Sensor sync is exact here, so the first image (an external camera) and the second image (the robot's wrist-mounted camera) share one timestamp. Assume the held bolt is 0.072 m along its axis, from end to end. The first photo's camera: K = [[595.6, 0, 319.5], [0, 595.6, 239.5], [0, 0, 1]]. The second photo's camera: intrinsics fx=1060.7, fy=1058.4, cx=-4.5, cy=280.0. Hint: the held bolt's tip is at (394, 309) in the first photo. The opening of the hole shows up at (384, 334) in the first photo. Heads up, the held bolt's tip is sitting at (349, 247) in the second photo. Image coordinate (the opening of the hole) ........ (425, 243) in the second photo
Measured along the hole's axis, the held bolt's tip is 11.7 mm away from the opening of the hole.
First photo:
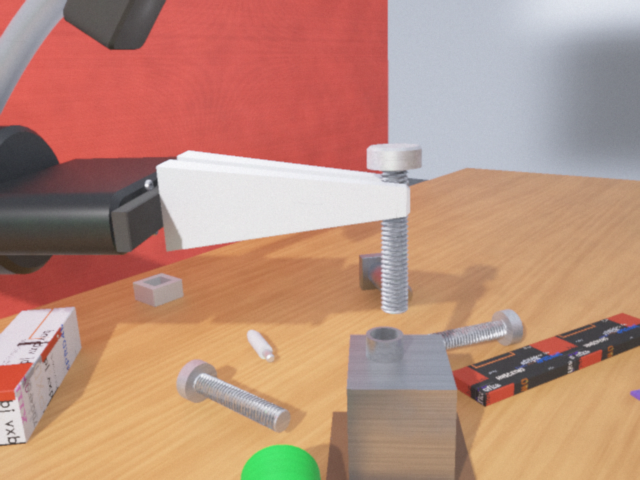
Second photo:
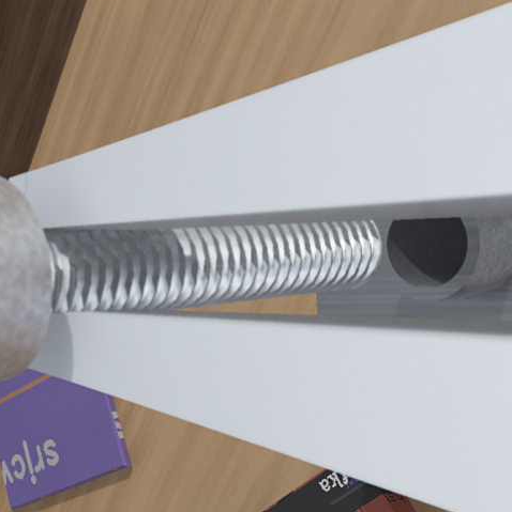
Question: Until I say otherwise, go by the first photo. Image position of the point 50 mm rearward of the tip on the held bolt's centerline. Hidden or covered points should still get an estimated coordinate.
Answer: (394, 198)

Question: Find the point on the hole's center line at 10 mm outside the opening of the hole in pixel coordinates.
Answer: (384, 313)

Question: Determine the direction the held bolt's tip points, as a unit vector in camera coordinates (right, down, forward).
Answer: [0.03, 0.97, 0.24]

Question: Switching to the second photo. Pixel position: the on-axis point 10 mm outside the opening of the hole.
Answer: (384, 244)

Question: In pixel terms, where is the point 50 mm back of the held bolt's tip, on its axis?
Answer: (81, 270)

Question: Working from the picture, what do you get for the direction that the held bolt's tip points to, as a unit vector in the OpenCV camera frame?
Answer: [0.82, -0.07, 0.57]

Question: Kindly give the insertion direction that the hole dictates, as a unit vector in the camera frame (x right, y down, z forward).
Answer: [0.82, -0.03, 0.57]

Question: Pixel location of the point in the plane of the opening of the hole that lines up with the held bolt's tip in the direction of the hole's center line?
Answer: (398, 246)

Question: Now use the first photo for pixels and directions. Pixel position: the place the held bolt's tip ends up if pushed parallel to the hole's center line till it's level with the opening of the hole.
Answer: (394, 333)

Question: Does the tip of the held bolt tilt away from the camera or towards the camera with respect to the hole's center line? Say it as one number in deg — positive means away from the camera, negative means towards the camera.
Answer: -2

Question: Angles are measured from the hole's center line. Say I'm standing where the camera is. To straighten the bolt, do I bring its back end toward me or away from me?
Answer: Toward

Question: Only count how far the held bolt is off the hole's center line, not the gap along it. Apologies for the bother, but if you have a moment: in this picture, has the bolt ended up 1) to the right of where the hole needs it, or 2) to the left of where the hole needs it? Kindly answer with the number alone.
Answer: 1

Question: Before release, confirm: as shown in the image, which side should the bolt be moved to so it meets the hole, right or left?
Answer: Left

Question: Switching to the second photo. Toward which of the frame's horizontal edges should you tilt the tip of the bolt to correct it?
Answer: Toward the bottom edge

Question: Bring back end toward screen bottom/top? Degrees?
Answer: Toward screen top, 2°

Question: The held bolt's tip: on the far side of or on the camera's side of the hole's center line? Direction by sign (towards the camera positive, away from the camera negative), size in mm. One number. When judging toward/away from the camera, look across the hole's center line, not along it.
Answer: -4.6
